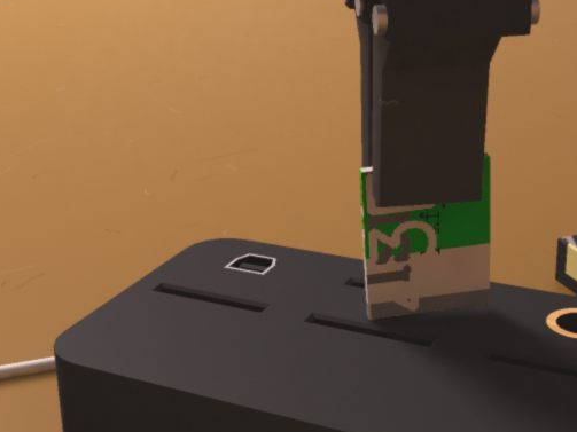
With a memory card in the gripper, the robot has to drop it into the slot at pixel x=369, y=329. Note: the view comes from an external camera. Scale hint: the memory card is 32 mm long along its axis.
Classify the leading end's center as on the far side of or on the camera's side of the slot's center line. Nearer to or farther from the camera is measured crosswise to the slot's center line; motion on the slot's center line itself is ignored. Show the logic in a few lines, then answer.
Leading end at (428, 309), slot at (369, 329)
Gap along the axis ≈ 1.0 mm
Pushed straight in, it lands at (428, 314)
Its miss has a component of 16.5 px away from the camera
Scale that way ≈ 2.28 px/mm
Offset = 16.5 / 2.28 = 7.2 mm
Answer: far side

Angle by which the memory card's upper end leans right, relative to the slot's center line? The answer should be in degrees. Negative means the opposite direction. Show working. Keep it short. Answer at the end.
Leading end at (428, 309)
20 mm back along its center line: (425, 219)
If it were straight, that would be at (430, 215)
The difference has a component of 4.6 px left
At about 5.36 px/mm, that's 4.6 / 5.36 = 0.9 mm
Its upper end leans asin(0.9 / 20) = 3° that way, so its leading end points right
Answer: -3

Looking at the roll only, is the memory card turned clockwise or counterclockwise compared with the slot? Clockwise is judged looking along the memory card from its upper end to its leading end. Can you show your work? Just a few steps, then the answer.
Across its leading end, its midline runs from (367, 317) to (488, 302)
Matched to the slot, that would run from (371, 299) to (488, 321)
So it's rolled about 34° counterclockwise
Answer: counterclockwise

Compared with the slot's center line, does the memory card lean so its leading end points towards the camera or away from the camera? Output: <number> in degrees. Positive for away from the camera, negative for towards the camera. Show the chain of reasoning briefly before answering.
If it were straight, the memory card would be seen about 64° from end-on
It's seen about 58° from end-on
Its upper end leans 64 - 58 = 6° towards the camera, so its leading end points away from the camera
Answer: 6
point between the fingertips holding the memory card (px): (419, 188)
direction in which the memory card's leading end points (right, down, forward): [0.11, 0.89, 0.45]
